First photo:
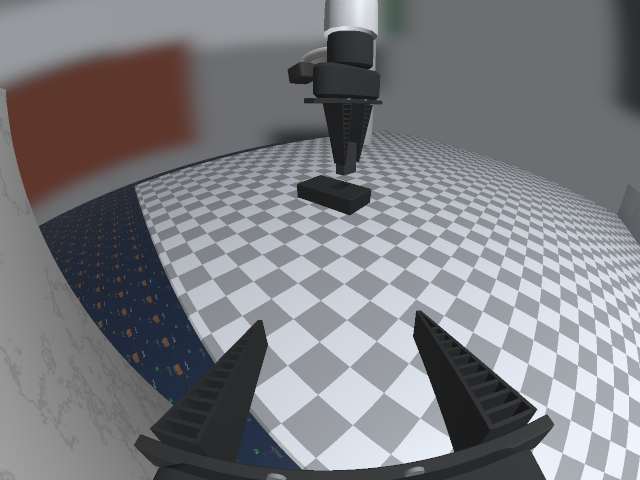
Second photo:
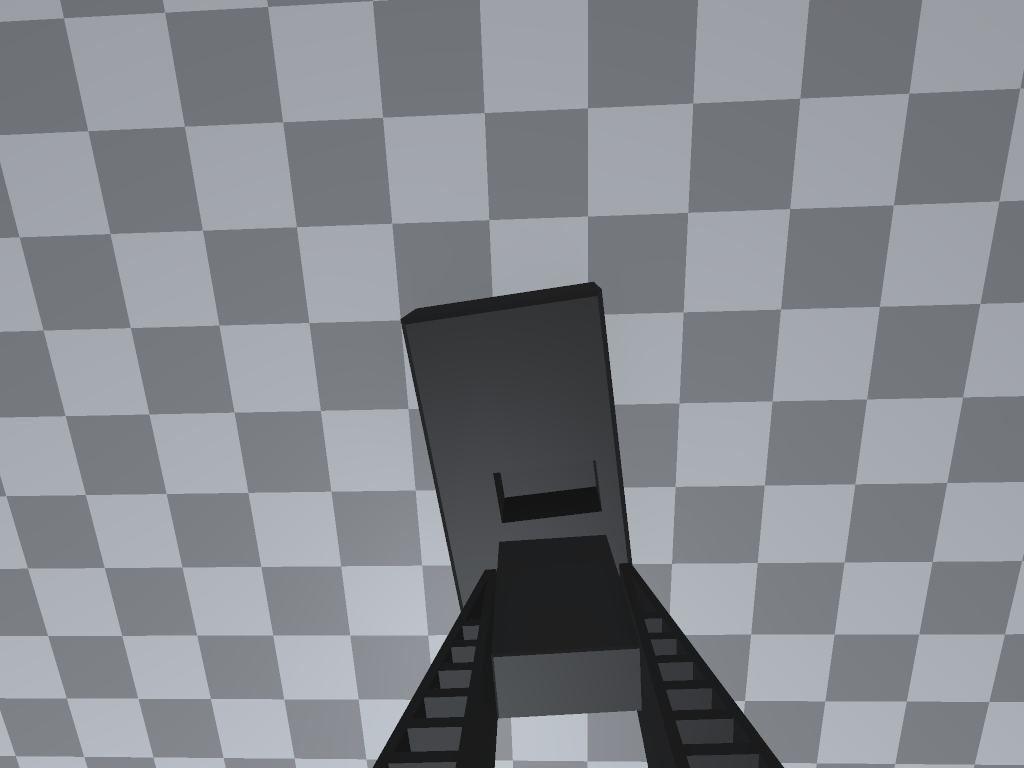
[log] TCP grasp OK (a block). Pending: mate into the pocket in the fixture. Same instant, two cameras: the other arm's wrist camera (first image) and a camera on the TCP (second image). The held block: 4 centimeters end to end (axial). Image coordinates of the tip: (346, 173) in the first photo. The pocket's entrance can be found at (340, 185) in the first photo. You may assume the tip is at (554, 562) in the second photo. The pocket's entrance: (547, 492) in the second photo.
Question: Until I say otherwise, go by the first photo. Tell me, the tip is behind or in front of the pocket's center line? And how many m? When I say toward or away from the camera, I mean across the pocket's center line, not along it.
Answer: in front, 0.0049 m

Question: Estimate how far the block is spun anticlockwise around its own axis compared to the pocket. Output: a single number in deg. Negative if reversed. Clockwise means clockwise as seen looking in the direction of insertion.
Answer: -4

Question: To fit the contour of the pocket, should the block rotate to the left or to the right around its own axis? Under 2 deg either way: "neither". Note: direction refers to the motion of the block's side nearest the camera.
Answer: right
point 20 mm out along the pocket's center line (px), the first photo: (340, 171)
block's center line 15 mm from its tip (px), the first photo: (346, 162)
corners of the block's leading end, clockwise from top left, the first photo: (336, 174), (348, 170), (355, 172), (343, 175)
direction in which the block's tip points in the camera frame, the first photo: [0.01, 0.87, 0.49]
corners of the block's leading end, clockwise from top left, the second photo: (499, 540), (605, 533), (608, 582), (503, 589)
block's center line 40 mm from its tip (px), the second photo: (568, 682)
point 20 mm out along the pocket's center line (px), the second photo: (549, 530)
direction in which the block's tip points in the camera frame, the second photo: [0.01, -0.21, 0.98]
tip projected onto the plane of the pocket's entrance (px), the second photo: (551, 520)
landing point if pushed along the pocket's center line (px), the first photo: (345, 187)

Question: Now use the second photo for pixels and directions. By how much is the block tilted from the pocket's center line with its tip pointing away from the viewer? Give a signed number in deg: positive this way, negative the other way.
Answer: 3
